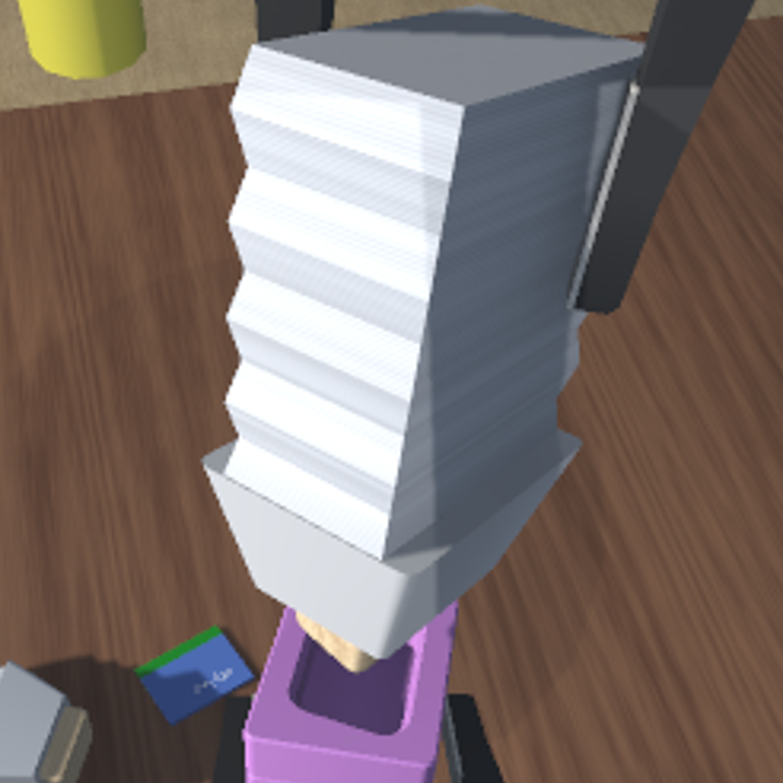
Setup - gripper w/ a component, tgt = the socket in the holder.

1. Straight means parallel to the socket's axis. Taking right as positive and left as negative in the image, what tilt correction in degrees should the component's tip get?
4°

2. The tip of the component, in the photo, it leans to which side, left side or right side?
left

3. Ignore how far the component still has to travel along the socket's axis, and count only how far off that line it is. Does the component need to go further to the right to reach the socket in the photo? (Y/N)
N

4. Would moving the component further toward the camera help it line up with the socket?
Yes

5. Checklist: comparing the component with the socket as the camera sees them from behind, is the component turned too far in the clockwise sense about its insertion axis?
Yes
